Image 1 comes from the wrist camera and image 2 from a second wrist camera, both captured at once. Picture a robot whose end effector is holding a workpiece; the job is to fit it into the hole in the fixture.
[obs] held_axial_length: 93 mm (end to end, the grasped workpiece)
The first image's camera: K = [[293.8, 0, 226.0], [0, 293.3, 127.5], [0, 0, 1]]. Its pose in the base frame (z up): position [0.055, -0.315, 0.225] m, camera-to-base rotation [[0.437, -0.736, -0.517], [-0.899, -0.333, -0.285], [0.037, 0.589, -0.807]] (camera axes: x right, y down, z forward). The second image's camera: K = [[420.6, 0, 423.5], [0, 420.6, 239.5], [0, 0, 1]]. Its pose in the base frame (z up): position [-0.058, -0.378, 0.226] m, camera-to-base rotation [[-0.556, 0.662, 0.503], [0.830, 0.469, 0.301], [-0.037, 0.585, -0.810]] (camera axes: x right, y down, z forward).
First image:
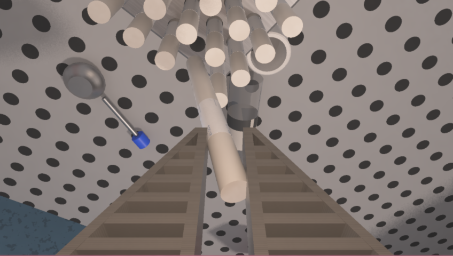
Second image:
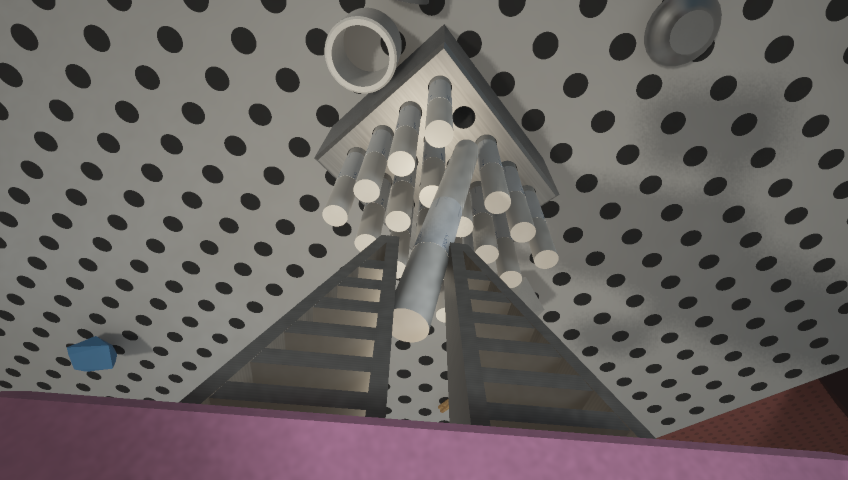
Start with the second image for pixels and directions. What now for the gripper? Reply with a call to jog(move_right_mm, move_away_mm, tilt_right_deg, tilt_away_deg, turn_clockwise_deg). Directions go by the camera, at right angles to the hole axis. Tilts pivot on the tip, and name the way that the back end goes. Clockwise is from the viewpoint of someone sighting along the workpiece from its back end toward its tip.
jog(0.2, -1.3, 10, 3, 0)
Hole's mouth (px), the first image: [197, 44]
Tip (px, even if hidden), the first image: [194, 63]
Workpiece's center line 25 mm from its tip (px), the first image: [201, 84]
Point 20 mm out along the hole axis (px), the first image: [196, 56]
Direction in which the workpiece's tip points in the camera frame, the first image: [-0.22, -0.58, 0.79]
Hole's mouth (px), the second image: [463, 117]
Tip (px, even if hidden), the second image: [466, 150]
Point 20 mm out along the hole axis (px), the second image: [465, 134]
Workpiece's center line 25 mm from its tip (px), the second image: [457, 178]
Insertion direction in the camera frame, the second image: [0.04, -0.58, 0.81]
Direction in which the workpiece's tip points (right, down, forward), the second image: [0.21, -0.55, 0.81]
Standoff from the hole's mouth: 31.9 mm
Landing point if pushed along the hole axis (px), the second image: [463, 120]
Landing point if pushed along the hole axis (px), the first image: [197, 42]
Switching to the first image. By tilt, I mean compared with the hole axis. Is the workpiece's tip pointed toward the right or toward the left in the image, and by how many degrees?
Toward the left, 10°
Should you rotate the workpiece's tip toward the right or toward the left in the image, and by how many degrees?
Toward the right, 10°
